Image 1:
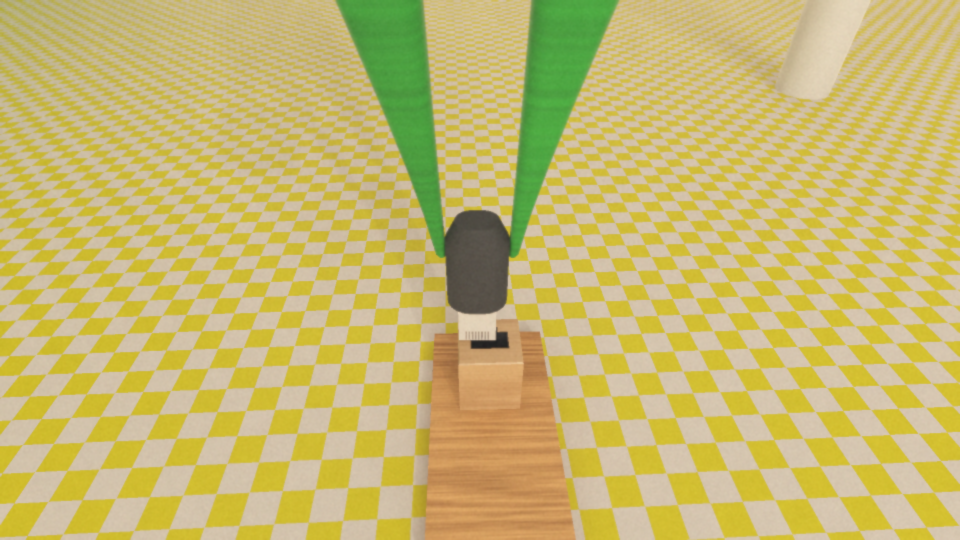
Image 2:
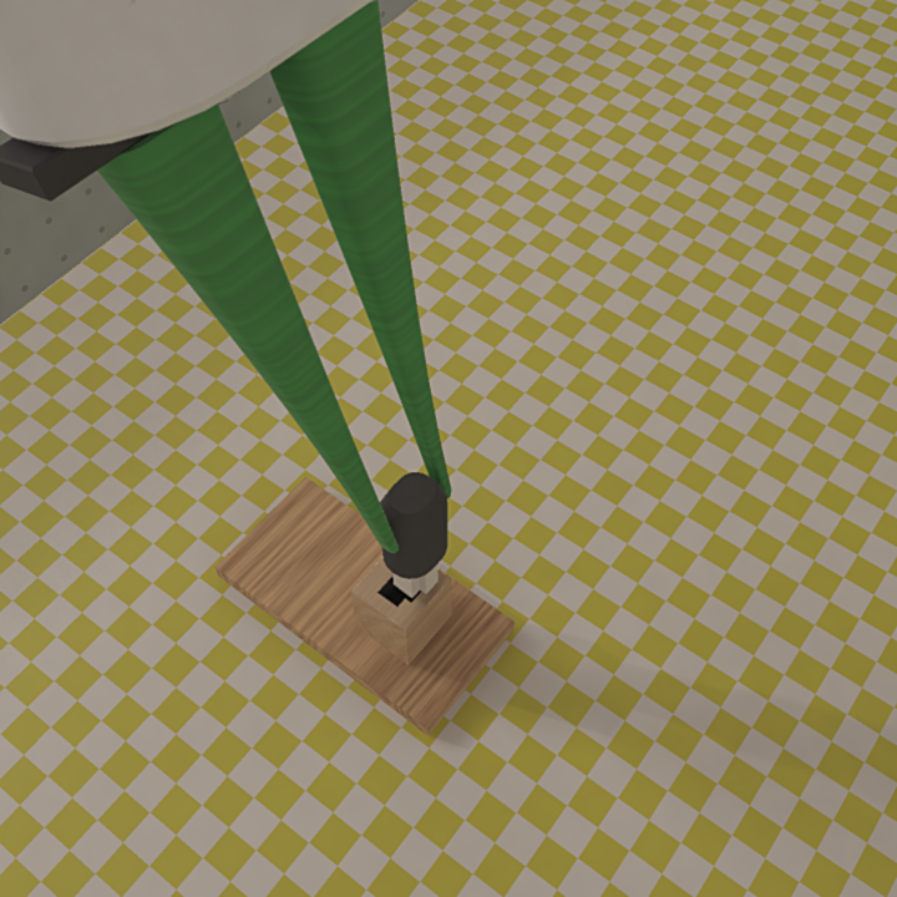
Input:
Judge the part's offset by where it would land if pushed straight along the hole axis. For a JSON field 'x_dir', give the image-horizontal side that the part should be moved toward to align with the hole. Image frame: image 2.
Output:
left

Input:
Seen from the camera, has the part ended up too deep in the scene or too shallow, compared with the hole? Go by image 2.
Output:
Too deep
